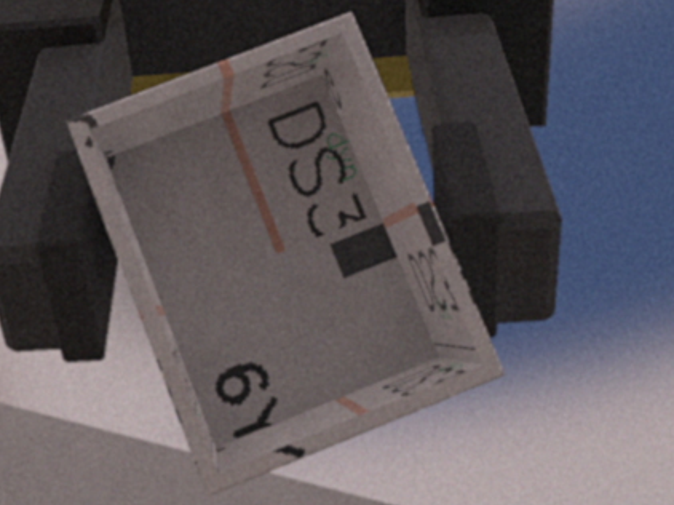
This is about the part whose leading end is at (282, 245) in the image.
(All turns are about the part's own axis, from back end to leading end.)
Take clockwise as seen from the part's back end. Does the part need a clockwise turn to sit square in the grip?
No
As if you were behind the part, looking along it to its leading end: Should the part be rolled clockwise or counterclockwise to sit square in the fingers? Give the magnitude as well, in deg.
Counterclockwise, 18°
